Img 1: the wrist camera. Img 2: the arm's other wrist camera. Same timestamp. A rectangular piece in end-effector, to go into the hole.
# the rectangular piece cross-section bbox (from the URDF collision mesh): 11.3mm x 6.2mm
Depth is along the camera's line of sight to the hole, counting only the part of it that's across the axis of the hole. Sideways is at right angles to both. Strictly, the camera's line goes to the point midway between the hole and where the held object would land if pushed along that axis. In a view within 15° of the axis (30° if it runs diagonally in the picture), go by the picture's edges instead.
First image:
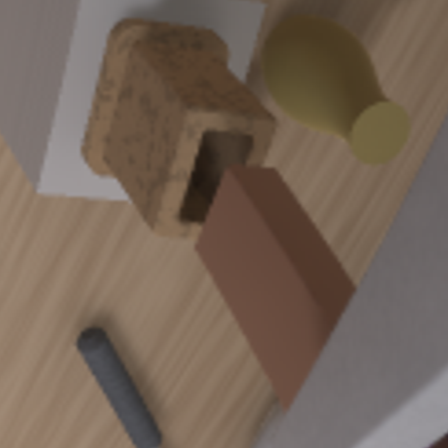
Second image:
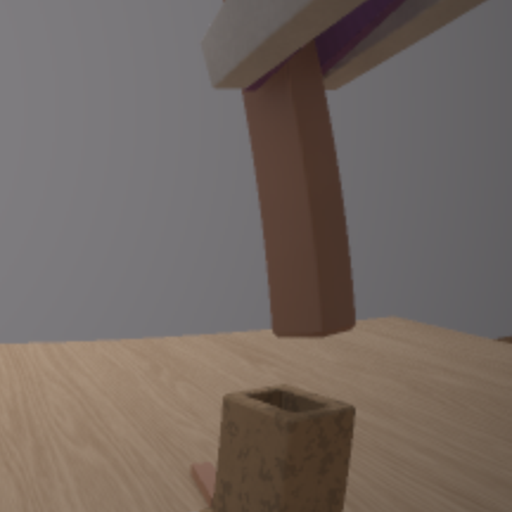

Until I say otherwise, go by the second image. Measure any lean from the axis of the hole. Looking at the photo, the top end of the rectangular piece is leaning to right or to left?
left
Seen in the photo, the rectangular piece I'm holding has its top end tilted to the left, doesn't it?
Yes
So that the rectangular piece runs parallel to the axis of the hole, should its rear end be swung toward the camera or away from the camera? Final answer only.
Toward
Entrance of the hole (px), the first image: (216, 179)
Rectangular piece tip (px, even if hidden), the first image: (232, 205)
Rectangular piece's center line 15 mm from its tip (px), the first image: (294, 304)
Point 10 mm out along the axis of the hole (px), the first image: (254, 227)
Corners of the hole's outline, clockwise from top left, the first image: (205, 129), (255, 136), (226, 226), (177, 221)
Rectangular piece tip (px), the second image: (313, 334)
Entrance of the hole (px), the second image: (287, 399)
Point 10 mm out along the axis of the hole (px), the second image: (292, 323)
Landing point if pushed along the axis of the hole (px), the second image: (309, 399)
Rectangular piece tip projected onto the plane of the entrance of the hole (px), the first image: (200, 164)
